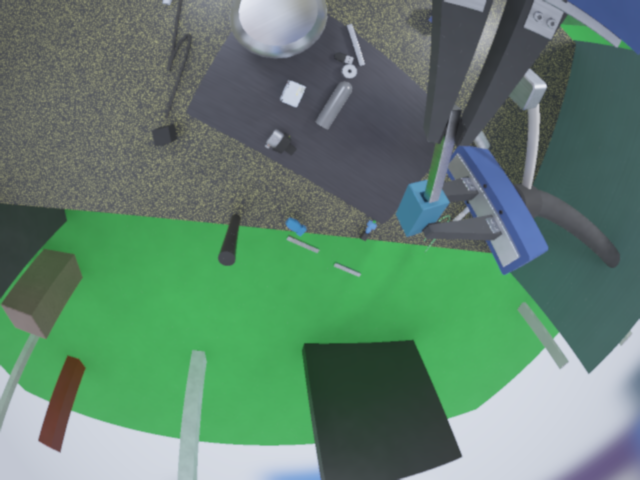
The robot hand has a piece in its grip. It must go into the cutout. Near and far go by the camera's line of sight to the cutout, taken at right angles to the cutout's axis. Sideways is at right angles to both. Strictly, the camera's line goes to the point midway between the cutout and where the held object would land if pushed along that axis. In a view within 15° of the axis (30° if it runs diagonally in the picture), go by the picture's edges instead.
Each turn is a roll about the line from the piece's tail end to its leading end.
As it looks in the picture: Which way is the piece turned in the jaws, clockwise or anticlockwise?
anticlockwise
